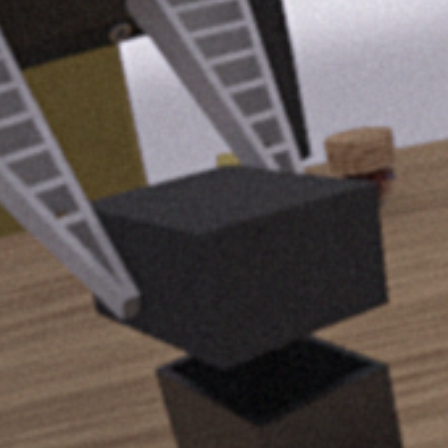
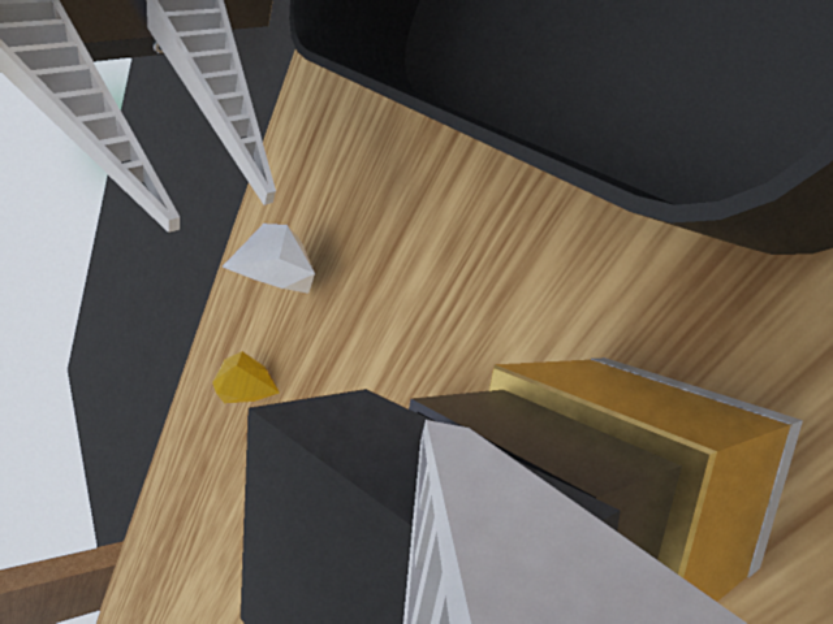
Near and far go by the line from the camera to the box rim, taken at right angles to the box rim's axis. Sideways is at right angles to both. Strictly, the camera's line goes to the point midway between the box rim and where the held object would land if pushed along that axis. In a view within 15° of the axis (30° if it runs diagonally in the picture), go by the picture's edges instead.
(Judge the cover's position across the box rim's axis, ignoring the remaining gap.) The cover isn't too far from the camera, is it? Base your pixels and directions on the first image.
Yes, it is.
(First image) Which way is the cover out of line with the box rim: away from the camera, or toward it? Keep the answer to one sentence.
It is out of line away from the camera.
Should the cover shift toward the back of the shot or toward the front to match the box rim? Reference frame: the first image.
Toward the front
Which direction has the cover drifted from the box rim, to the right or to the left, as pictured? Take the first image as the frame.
It has drifted to the left.
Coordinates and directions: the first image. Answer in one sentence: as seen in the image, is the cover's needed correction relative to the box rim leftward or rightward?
Its needed correction is rightward.
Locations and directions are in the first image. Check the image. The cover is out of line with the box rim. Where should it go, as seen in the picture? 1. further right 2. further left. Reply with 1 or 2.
1
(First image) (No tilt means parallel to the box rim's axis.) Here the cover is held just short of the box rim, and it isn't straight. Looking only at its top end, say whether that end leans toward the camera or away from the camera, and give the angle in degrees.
Away from the camera, 2°
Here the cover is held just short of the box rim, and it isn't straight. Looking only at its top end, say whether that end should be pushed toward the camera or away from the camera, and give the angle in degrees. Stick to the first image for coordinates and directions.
Toward the camera, 2°
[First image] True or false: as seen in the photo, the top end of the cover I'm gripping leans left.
False
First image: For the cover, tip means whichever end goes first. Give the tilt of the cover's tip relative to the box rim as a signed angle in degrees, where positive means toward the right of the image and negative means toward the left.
-4°
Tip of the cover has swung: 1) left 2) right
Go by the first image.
1
